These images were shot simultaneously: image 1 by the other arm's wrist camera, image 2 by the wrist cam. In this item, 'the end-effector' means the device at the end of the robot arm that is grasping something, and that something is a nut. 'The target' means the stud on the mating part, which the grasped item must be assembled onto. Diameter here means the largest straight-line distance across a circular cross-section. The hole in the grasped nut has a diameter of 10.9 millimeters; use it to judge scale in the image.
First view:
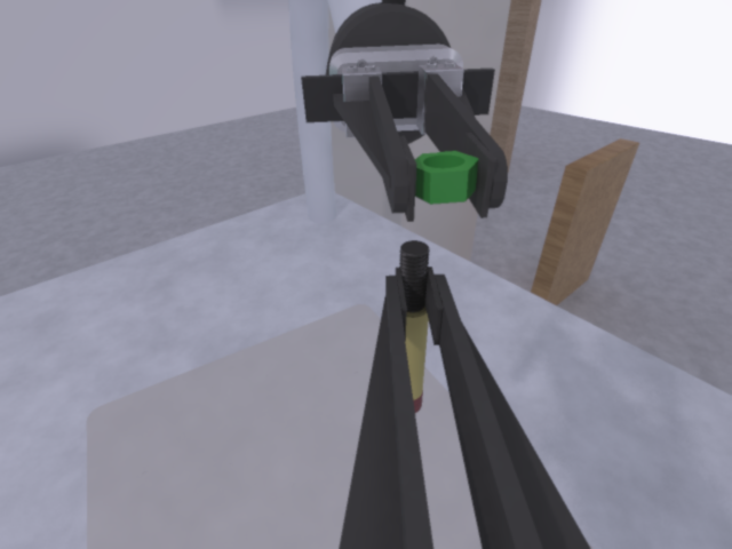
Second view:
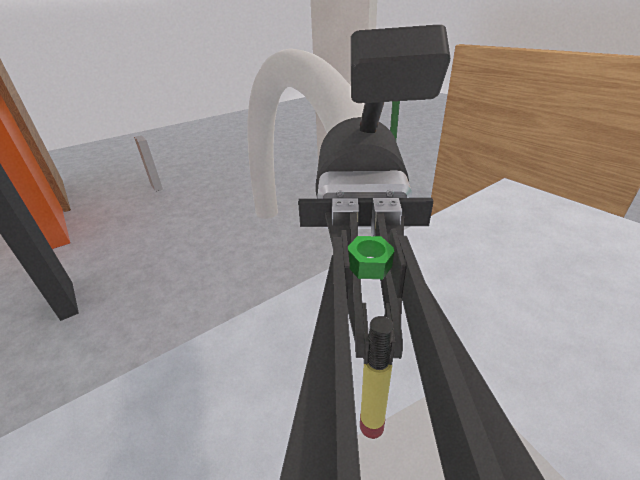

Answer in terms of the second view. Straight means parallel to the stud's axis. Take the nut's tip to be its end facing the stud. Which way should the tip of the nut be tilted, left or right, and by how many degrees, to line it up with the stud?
Right, 3 degrees
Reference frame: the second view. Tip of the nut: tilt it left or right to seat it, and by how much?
Right by 3°
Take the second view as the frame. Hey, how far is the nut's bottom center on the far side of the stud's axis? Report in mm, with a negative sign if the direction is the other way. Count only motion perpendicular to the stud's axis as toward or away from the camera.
+8.4
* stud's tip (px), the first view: (414, 247)
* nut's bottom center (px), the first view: (442, 191)
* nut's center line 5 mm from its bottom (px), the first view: (443, 174)
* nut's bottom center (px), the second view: (368, 265)
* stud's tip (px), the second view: (381, 324)
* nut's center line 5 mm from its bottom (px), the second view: (370, 255)
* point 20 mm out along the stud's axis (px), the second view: (385, 288)
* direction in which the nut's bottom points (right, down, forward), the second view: [-0.01, 0.80, 0.60]
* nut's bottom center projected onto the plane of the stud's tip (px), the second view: (366, 307)
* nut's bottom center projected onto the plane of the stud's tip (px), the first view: (436, 262)
